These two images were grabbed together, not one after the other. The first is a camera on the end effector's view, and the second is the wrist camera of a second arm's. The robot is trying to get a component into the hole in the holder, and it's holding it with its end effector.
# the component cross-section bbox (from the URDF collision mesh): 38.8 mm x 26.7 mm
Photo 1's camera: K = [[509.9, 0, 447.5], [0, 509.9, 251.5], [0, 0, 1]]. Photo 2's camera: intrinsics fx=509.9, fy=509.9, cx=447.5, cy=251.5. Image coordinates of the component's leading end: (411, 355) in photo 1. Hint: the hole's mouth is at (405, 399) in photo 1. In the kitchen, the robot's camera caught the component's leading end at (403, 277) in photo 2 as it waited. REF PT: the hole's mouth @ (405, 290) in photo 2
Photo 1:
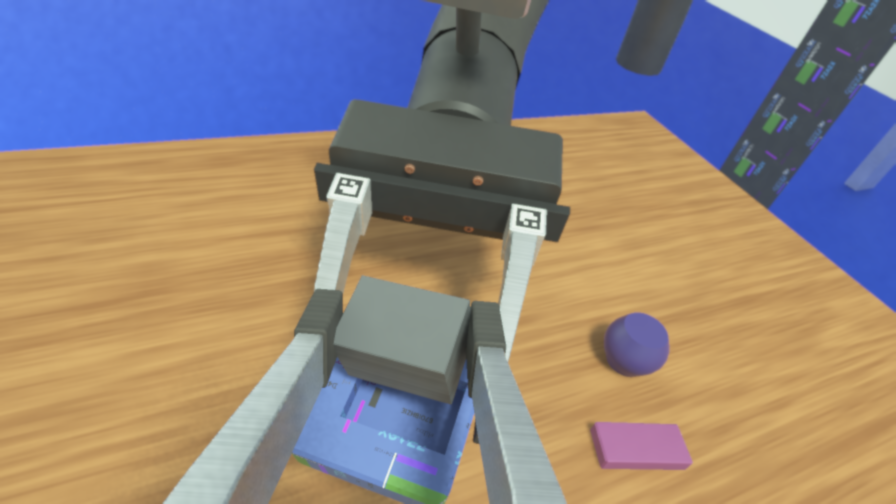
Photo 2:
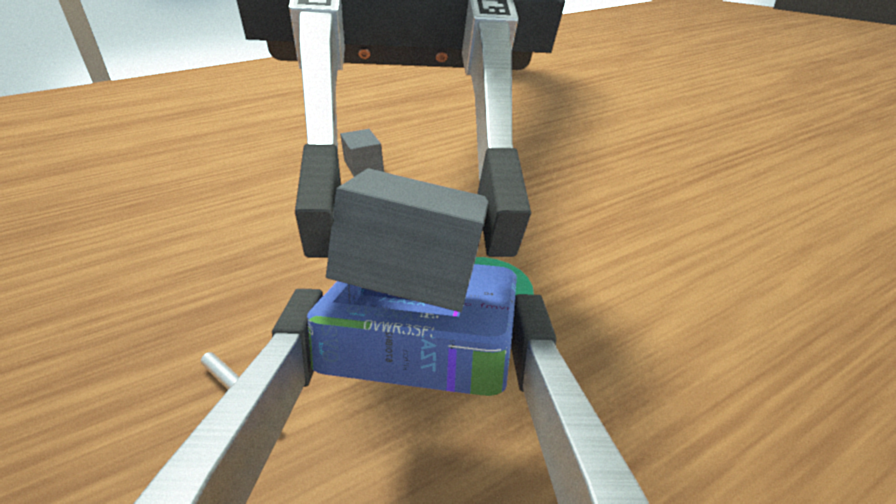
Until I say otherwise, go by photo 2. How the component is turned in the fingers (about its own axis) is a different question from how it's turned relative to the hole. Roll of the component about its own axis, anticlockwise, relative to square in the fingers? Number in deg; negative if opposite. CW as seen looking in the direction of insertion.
-15.2
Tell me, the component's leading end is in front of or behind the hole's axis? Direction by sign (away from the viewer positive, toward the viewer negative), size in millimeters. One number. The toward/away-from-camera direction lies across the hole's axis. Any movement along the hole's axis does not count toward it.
-12.6
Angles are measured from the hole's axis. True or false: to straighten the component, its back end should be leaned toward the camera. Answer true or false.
false
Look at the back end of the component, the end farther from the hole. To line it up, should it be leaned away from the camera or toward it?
Away
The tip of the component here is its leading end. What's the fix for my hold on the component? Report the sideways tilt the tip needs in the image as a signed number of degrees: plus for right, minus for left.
9.2°
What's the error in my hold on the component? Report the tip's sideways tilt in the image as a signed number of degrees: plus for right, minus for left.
-9.2°
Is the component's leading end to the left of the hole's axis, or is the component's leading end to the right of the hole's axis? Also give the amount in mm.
Left, 0.5 mm
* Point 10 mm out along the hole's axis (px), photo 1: (405, 389)
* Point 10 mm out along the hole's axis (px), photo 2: (405, 262)
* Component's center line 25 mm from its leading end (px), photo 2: (418, 197)
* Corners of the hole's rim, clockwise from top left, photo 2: (360, 268), (469, 280), (458, 316), (332, 302)
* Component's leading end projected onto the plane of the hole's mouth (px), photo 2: (403, 308)
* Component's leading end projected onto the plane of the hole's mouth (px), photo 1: (411, 366)
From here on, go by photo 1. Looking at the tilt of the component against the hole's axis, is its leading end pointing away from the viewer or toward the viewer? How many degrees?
Toward, 2.5 degrees
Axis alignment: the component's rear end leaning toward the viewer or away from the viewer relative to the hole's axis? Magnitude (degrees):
Away, 2.5 degrees
